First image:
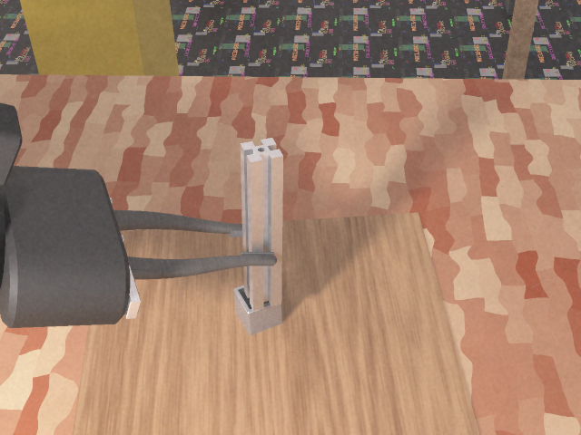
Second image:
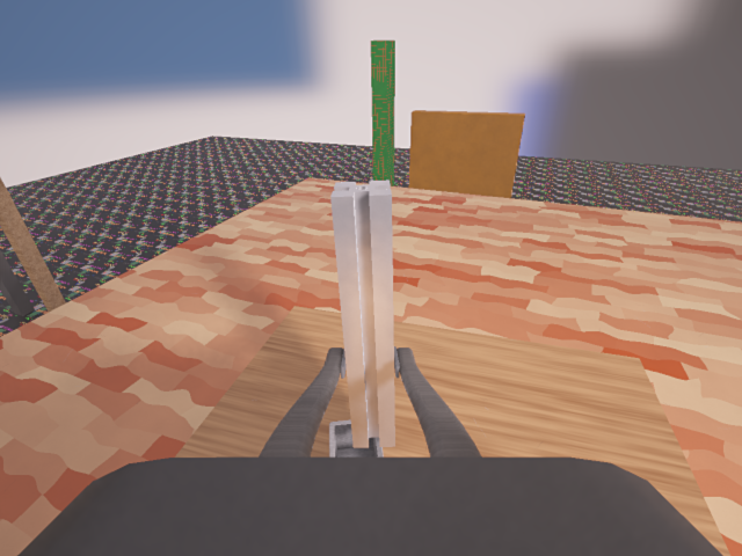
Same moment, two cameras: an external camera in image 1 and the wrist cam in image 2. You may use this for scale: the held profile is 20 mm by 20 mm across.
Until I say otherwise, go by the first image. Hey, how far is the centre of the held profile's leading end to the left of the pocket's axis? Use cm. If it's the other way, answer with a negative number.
-0.34
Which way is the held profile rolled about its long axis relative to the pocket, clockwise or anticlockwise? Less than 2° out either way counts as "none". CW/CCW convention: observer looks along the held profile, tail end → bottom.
Clockwise
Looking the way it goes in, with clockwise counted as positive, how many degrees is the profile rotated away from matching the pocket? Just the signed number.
+6
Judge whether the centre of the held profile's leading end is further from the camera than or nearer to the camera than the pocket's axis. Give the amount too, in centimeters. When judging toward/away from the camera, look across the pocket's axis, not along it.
Nearer, 0.92 cm
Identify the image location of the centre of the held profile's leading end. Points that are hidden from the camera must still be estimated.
[262, 297]
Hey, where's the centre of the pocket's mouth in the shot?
[257, 294]
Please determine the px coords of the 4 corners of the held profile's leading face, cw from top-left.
[244, 290], [272, 284], [281, 303], [253, 310]
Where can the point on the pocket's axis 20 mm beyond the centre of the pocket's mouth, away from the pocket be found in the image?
[255, 274]
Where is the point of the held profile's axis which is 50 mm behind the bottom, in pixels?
[262, 241]
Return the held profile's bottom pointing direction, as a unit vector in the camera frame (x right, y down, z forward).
[-0.02, 0.77, 0.64]
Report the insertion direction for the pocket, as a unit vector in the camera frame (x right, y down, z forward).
[0.02, 0.75, 0.67]
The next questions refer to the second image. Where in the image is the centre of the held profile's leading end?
[374, 430]
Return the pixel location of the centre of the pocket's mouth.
[355, 440]
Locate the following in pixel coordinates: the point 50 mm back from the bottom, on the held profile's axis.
[370, 350]
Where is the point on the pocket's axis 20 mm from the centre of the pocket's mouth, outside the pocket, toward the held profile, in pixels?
[353, 413]
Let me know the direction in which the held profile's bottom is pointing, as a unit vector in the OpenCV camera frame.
[0.04, 0.88, 0.46]
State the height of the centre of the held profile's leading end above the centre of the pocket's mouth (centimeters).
0.65 cm
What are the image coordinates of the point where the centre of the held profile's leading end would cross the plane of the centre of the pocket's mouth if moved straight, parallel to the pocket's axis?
[374, 438]
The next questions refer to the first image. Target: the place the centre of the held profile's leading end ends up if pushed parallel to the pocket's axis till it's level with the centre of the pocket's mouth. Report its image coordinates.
[263, 303]
